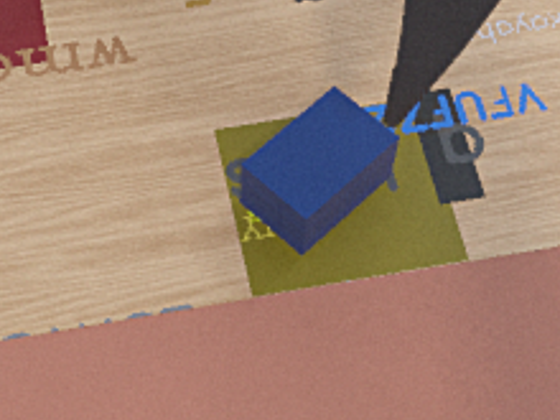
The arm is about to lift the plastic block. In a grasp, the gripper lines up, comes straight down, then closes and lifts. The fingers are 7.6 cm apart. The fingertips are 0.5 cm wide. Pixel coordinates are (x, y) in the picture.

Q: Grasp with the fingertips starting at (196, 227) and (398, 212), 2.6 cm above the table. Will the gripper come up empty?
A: Yes
